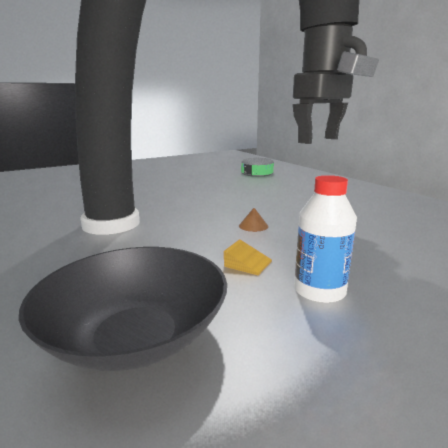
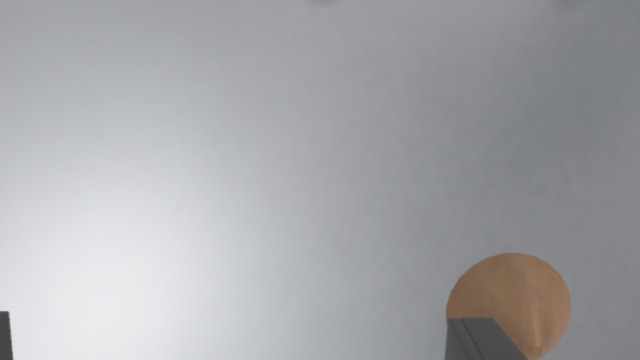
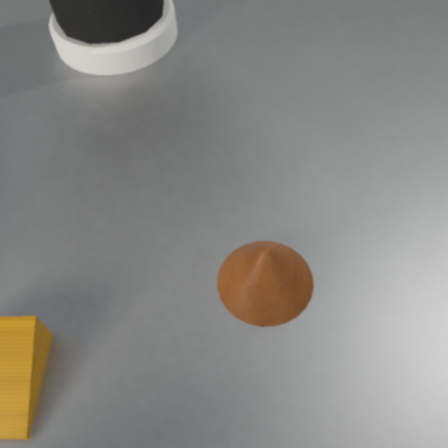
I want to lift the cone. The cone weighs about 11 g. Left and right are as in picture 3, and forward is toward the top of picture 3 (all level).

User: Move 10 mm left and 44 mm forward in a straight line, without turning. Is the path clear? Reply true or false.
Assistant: true
